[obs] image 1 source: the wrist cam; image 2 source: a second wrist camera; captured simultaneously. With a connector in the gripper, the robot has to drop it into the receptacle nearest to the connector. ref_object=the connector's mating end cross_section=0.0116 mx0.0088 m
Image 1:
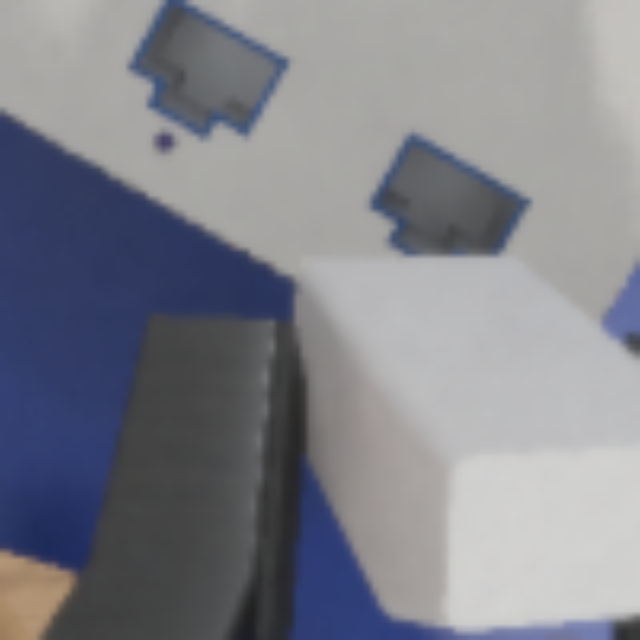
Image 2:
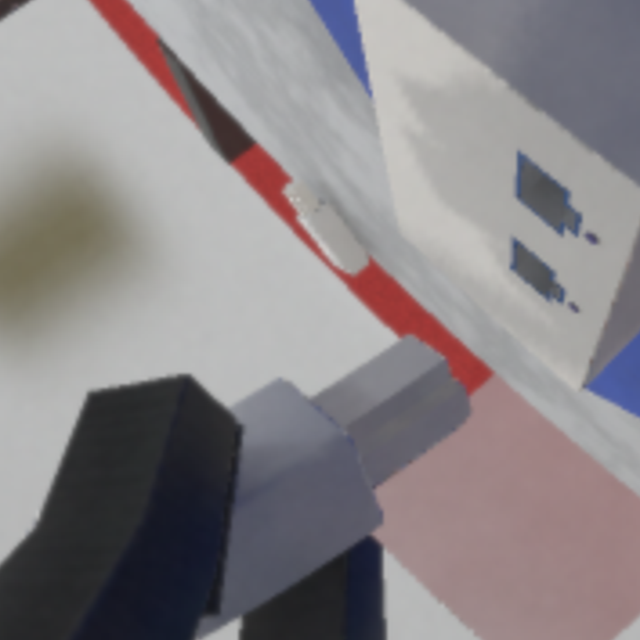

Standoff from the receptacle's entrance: 24 mm

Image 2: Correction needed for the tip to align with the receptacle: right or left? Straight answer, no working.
Left

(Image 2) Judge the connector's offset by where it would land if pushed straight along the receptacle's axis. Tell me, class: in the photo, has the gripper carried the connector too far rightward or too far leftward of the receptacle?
It has carried it too far rightward.
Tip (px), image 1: [368, 296]

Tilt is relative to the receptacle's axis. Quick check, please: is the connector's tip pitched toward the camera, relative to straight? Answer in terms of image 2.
No

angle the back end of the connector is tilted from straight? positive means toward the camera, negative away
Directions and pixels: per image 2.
+12°
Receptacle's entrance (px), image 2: [541, 195]
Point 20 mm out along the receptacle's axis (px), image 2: [421, 303]

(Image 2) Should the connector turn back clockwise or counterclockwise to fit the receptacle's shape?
clockwise

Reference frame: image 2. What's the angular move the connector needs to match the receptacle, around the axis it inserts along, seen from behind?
29 degrees clockwise
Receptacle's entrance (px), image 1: [449, 203]
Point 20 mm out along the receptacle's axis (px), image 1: [454, 236]

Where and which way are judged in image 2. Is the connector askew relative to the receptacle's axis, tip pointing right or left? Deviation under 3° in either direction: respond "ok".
Right
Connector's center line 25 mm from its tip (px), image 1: [441, 390]

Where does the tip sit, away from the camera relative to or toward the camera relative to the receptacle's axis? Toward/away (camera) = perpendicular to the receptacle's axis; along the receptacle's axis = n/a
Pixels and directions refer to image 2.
Away
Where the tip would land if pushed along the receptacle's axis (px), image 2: [582, 243]
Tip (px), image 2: [438, 378]
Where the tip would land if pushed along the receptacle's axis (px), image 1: [374, 247]
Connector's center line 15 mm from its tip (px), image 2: [334, 449]
